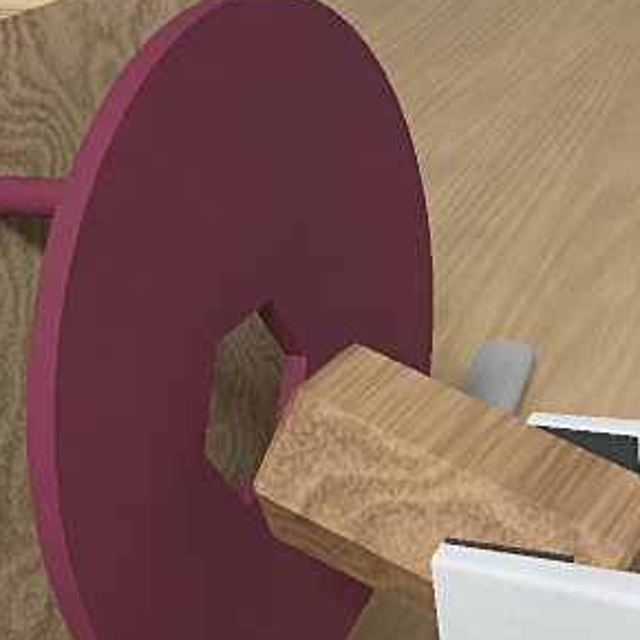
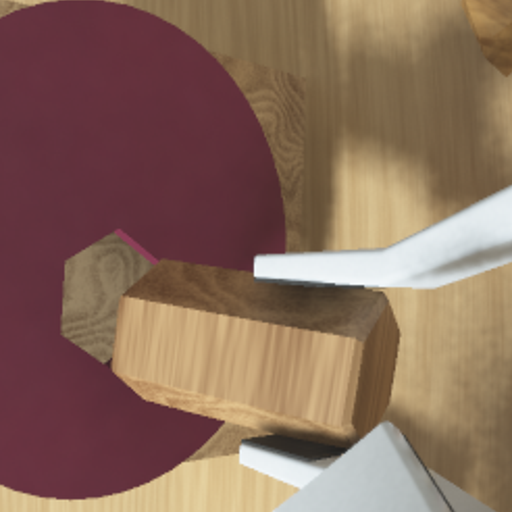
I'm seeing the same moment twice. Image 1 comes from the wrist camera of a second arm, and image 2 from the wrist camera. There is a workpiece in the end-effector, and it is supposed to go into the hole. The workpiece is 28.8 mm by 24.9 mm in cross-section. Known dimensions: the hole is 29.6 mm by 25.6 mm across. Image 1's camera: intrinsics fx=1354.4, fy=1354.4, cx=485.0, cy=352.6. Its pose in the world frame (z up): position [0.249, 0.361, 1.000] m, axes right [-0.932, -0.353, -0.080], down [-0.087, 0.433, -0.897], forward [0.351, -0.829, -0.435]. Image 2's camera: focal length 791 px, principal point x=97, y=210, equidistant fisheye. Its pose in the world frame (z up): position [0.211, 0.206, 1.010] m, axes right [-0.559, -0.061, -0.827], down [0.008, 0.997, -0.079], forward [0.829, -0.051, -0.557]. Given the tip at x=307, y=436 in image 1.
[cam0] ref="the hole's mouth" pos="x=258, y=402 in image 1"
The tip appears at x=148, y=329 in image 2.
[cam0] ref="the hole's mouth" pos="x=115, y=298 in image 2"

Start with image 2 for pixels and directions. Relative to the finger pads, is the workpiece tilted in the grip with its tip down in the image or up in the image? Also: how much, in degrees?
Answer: up, 4°
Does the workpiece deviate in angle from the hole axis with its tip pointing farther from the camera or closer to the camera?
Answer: closer
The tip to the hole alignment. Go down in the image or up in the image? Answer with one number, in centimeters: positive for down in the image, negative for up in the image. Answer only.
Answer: -0.50
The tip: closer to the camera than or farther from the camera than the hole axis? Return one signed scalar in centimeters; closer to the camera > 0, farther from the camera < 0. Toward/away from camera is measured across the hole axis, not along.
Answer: -0.20
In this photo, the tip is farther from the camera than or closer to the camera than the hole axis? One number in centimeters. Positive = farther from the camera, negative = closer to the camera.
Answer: 0.20
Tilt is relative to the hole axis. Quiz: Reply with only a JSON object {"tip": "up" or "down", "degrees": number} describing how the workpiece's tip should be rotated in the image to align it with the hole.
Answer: {"tip": "down", "degrees": 2}
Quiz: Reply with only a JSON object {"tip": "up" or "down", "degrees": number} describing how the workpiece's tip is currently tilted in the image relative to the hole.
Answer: {"tip": "up", "degrees": 2}
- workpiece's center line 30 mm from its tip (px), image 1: x=501, y=531
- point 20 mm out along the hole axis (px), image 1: x=386, y=416
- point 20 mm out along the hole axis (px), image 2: x=175, y=307
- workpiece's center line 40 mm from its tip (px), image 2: x=335, y=367
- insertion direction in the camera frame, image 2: [-0.56, 0.01, 0.83]
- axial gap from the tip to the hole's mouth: 1.03 cm
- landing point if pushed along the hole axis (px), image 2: x=118, y=323
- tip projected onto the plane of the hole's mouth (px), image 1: x=241, y=428
